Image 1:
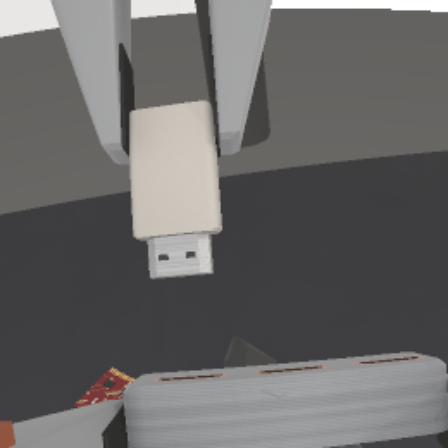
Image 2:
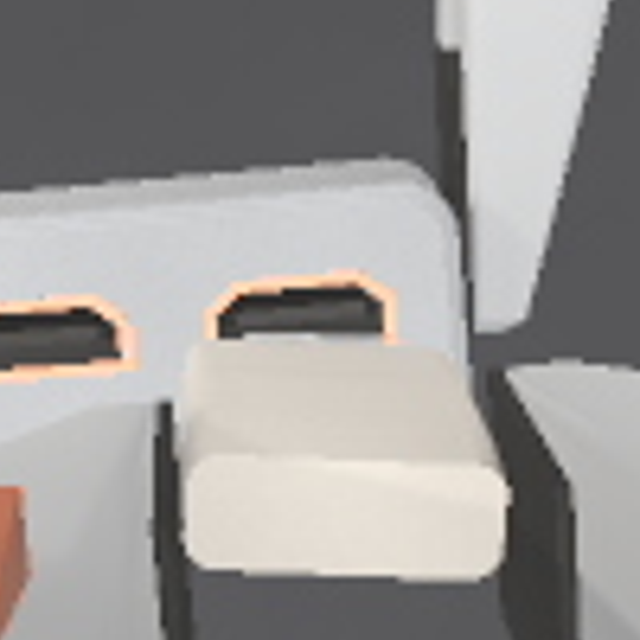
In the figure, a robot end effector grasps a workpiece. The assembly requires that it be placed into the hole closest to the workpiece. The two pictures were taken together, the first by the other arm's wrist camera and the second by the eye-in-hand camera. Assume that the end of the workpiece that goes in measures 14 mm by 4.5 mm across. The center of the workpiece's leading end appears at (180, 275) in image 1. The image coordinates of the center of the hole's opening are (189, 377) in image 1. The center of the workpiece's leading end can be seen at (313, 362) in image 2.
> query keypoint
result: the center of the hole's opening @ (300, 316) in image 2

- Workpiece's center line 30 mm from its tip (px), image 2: (337, 476)
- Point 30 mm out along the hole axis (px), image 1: (179, 244)
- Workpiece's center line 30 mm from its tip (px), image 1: (172, 145)
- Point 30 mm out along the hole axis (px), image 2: (317, 406)
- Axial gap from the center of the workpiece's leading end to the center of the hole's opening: 22.9 mm
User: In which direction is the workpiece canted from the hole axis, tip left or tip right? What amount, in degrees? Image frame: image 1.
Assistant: 0 deg
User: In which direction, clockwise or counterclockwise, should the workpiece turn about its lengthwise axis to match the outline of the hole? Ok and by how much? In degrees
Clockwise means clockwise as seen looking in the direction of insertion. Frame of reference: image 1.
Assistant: Counterclockwise, 8 deg
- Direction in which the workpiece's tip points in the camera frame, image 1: [0.08, 1.00, -0.02]
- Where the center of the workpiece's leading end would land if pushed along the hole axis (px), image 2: (300, 298)
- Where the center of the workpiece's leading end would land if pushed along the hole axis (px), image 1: (188, 378)
